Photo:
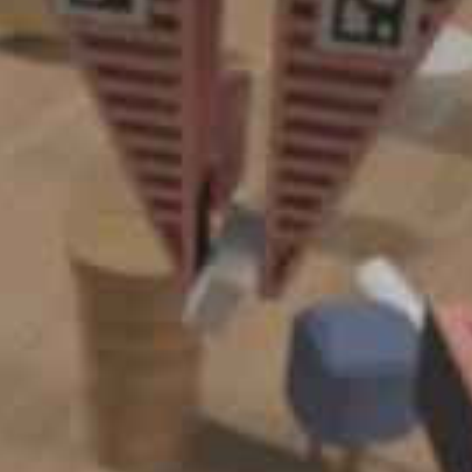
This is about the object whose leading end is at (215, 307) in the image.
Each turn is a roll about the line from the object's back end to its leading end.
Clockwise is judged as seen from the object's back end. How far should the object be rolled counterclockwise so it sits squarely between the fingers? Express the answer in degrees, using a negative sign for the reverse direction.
-19
